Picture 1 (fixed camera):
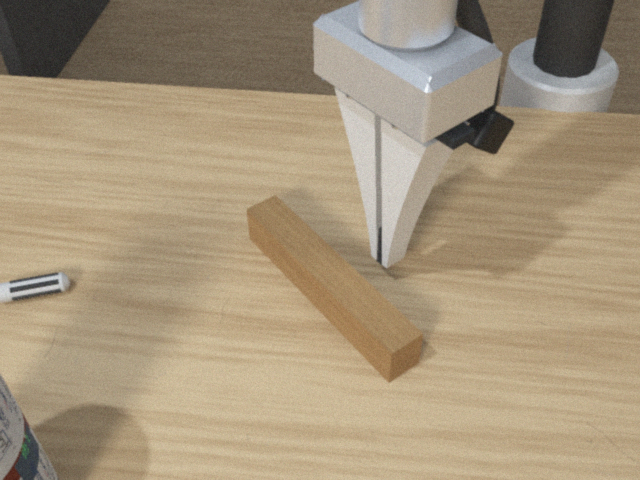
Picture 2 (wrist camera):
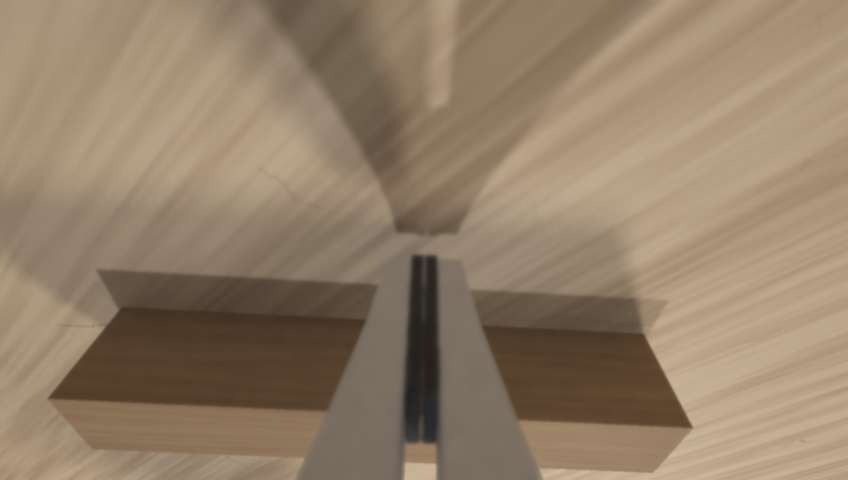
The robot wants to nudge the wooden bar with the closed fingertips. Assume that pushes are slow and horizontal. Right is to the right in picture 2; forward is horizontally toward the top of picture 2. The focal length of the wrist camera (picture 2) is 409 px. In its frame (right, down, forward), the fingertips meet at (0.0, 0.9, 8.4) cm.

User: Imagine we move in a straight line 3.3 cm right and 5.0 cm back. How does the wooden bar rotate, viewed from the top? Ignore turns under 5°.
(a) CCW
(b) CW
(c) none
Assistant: b
